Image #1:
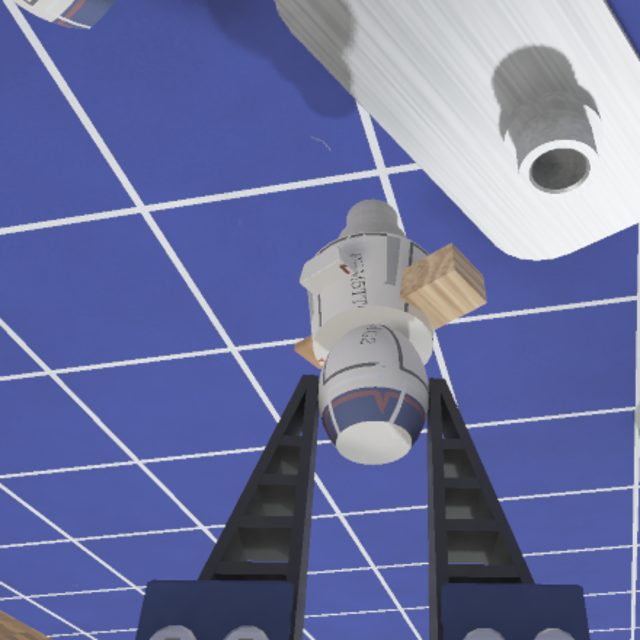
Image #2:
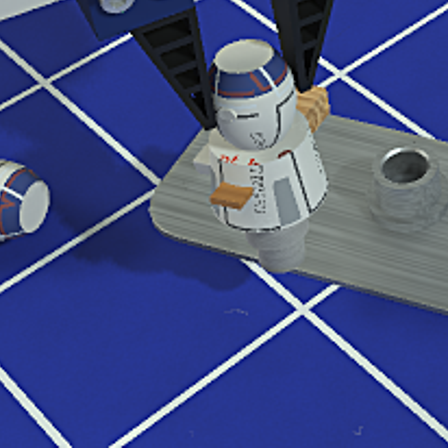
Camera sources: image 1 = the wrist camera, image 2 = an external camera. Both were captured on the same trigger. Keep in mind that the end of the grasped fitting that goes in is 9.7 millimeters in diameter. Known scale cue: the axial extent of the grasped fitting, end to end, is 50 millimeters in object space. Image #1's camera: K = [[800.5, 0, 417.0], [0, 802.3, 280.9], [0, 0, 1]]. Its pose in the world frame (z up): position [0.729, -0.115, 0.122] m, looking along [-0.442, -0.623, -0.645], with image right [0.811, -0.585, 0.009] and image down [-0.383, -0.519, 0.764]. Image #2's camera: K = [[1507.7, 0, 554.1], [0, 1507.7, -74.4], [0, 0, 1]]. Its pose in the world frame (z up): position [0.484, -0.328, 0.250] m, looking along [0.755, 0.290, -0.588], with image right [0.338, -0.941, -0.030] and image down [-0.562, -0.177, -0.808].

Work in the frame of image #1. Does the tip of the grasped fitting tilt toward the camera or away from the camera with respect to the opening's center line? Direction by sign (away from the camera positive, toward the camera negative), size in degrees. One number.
5

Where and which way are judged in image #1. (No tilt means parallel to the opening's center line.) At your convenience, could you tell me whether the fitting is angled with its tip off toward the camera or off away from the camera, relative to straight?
Away

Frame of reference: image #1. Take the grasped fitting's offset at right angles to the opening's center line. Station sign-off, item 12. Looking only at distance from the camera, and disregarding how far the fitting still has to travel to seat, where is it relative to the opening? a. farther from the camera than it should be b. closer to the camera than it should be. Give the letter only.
a

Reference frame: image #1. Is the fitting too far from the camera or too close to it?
Too far from the camera, by 6.6 mm.
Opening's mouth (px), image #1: (559, 171)
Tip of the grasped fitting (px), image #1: (372, 218)
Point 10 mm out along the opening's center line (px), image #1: (566, 210)
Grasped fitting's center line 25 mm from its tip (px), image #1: (373, 314)
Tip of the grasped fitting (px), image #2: (282, 257)
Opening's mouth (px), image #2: (405, 165)
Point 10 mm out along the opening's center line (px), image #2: (401, 131)
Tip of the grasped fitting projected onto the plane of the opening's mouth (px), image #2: (283, 263)
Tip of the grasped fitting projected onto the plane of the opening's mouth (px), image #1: (372, 211)
